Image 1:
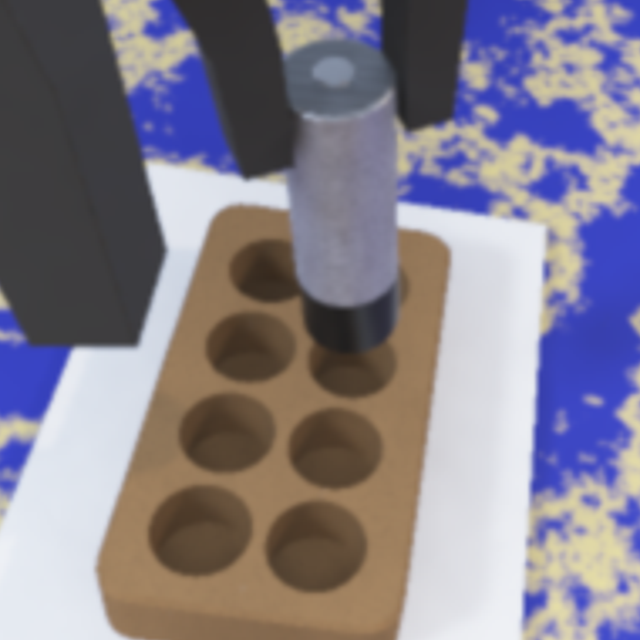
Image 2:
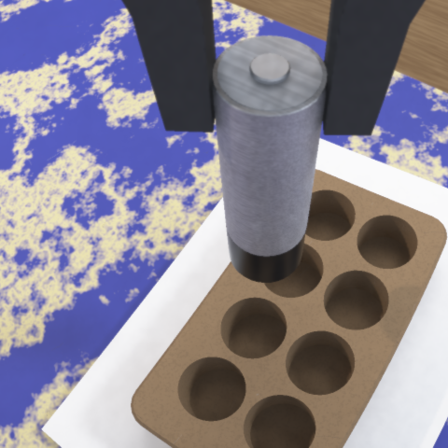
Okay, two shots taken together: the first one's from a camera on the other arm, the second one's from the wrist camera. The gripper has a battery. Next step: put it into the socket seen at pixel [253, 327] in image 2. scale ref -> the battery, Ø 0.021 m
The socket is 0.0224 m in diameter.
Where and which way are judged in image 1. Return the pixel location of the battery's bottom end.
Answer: (351, 315)
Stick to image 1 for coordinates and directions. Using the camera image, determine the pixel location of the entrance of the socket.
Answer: (352, 361)
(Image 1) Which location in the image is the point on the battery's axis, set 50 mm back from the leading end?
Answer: (340, 156)
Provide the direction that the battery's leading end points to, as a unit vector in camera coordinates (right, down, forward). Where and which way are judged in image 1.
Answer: [-0.05, 0.63, 0.77]
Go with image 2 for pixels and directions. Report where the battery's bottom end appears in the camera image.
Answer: (265, 250)
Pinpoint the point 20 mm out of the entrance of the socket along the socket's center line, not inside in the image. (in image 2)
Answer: (245, 307)
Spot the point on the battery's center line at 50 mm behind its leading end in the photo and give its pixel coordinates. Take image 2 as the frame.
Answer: (268, 141)
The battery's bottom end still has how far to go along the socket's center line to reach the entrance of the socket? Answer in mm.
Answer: 35.8 mm
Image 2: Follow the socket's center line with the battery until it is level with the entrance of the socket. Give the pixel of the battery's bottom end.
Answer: (275, 295)
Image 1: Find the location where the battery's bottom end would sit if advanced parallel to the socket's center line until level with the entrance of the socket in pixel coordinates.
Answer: (342, 407)
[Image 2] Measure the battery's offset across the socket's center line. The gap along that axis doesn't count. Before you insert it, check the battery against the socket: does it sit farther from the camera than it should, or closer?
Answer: Farther
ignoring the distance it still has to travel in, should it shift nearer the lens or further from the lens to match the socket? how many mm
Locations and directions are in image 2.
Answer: nearer the lens, 9.4 mm
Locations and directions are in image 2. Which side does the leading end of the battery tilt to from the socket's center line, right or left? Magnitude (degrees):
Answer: left, 6°
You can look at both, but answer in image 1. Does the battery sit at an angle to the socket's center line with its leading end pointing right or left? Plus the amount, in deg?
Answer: right, 5°
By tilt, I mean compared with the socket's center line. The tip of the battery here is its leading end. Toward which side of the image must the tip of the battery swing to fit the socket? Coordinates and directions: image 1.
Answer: Left
